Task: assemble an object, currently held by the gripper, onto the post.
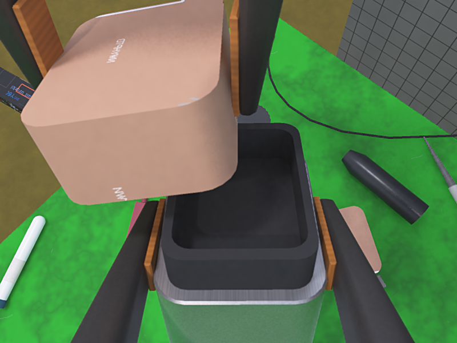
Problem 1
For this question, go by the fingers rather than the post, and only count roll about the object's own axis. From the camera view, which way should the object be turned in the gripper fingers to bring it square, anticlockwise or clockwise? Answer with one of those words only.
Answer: clockwise
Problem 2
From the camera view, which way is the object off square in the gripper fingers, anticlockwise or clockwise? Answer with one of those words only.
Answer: anticlockwise
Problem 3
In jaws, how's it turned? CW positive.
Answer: -7°
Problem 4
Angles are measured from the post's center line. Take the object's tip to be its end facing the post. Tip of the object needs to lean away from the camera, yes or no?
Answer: Yes
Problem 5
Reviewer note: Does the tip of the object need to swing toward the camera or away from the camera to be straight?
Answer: The tip needs to swing 2° away from the camera.
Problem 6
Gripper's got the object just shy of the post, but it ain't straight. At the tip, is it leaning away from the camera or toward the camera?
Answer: Toward
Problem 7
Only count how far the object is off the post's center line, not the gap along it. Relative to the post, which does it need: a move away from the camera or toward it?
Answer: toward
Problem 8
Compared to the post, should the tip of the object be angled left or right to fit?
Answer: Left.
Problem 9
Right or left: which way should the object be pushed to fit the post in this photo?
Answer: It should be pushed to the right.
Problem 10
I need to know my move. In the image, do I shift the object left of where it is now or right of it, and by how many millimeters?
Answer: Right of it, 20.3 mm
